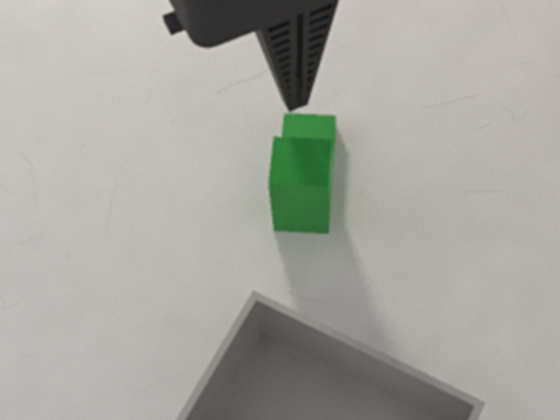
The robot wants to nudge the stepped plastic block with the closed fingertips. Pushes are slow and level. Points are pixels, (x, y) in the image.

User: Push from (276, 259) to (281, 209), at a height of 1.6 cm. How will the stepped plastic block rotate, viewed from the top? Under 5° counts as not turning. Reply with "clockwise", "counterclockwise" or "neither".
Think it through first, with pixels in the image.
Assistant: In the image, it goes mostly up.
The center of mass is at (303, 177). Projected to the push's height, it's at (303, 184).
The push's line passes left of the center of mass.
Pushing up, left of the center of mass, turns it clockwise.
Answer: clockwise
